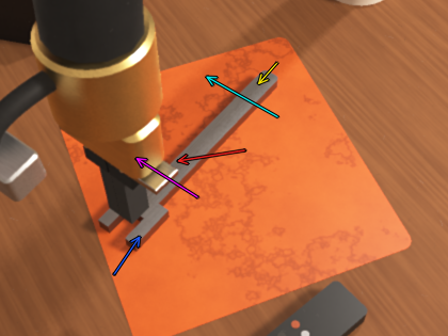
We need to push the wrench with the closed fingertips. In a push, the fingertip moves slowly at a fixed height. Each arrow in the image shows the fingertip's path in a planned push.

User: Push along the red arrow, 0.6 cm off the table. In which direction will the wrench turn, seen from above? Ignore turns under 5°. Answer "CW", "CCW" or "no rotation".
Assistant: no rotation
